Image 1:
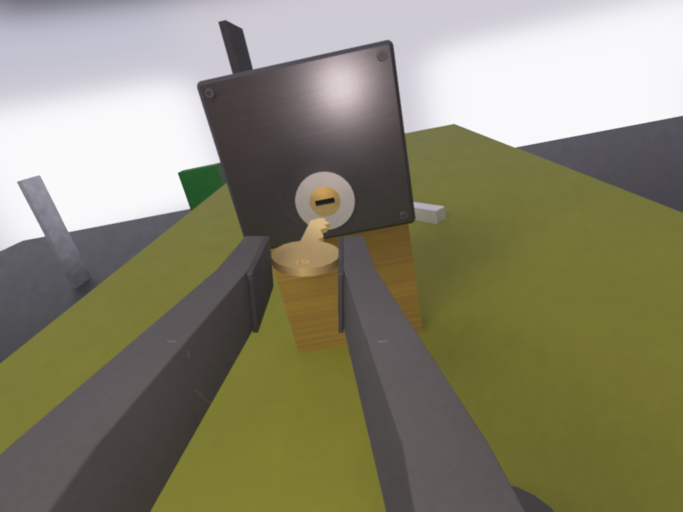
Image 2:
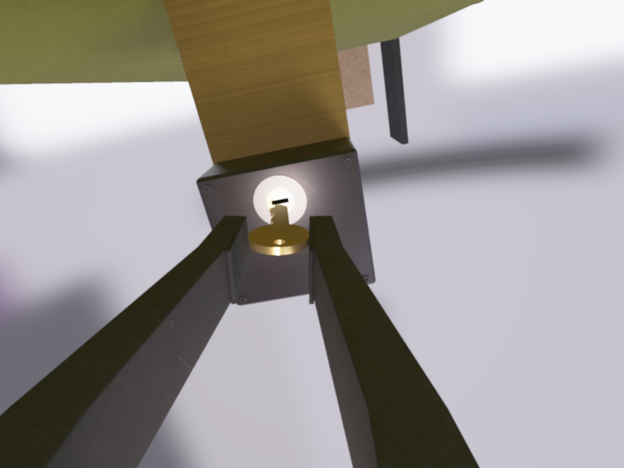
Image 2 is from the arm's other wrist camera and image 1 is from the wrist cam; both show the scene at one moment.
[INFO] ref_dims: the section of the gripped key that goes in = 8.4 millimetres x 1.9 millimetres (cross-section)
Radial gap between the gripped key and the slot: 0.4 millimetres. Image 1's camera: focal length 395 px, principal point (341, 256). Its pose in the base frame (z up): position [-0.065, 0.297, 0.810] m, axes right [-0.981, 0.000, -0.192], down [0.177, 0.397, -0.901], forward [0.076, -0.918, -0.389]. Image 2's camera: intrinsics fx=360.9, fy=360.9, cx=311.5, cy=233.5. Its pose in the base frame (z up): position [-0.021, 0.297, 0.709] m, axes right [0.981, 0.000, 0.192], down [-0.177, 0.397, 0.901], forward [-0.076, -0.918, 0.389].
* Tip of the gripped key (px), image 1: (321, 220)
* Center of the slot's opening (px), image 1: (325, 201)
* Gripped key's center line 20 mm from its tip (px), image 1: (314, 237)
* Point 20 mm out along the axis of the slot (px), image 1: (323, 214)
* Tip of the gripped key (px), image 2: (278, 206)
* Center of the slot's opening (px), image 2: (280, 201)
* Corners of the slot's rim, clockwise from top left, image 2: (270, 200), (288, 197), (289, 202), (272, 205)
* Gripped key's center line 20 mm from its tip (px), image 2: (278, 221)
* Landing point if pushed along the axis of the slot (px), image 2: (281, 195)
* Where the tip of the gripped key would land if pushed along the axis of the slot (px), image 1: (323, 208)

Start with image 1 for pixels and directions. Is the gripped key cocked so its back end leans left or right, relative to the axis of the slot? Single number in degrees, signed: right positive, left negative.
-5

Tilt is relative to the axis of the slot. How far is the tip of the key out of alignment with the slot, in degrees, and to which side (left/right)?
5 degrees, right

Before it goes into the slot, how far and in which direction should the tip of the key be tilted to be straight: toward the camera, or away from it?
2° away from the camera

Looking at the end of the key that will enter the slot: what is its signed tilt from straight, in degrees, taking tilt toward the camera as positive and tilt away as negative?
2°

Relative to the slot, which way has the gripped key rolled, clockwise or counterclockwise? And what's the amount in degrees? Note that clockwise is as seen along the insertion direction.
11° clockwise

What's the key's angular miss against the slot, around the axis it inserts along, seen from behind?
11 degrees clockwise

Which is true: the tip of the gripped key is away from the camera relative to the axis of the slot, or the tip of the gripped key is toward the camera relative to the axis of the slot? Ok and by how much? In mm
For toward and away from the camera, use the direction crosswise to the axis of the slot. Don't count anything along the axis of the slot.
3.4 mm away

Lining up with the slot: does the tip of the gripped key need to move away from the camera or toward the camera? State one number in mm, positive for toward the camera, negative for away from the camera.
3.4

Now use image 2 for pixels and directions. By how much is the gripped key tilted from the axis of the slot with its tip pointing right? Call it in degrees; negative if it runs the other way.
-5

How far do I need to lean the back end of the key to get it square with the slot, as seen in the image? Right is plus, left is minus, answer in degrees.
-5°
